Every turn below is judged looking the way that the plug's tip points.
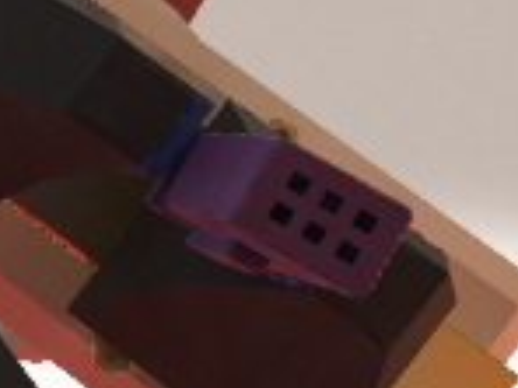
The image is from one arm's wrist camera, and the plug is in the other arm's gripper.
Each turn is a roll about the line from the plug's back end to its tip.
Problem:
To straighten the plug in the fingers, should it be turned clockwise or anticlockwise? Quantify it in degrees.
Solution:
anticlockwise, 7°
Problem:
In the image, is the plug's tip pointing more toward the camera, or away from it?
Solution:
toward
